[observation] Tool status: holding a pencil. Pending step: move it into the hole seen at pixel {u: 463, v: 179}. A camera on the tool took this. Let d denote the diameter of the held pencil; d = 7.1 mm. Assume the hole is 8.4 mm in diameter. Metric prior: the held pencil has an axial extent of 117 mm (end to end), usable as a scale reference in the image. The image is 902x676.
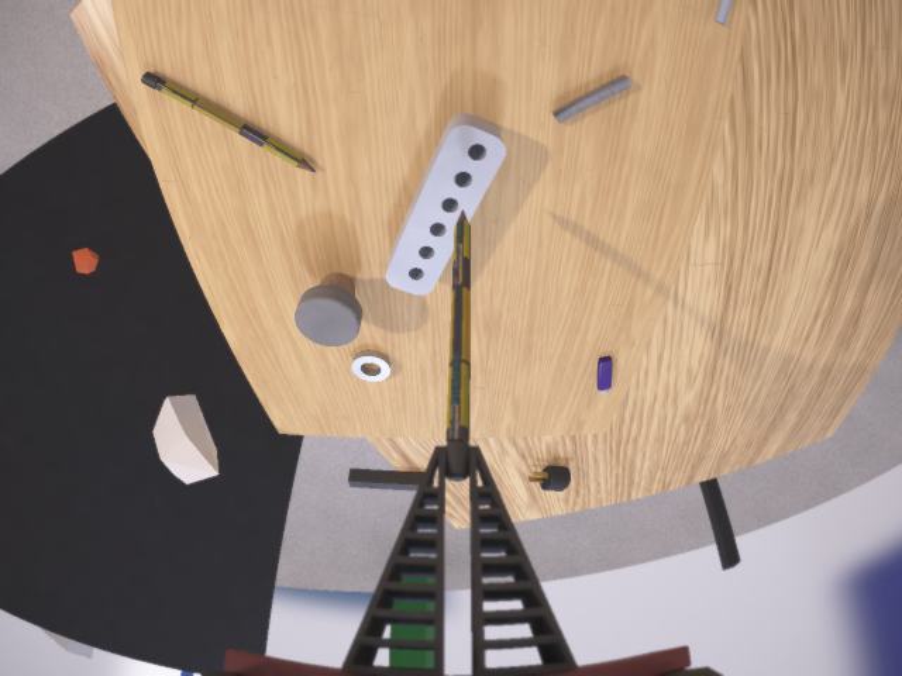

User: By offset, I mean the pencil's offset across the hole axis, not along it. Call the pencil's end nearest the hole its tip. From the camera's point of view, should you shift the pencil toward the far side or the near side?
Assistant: The near side
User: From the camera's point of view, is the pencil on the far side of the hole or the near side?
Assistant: The far side
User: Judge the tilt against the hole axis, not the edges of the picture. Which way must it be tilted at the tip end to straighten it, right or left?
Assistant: left
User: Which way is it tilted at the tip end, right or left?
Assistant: right
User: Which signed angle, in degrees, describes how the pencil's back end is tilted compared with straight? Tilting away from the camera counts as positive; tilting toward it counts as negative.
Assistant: +11.0°
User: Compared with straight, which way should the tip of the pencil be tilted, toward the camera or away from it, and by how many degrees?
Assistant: Away from the camera, 11.0°
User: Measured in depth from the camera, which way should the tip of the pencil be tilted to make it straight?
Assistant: Away from the camera
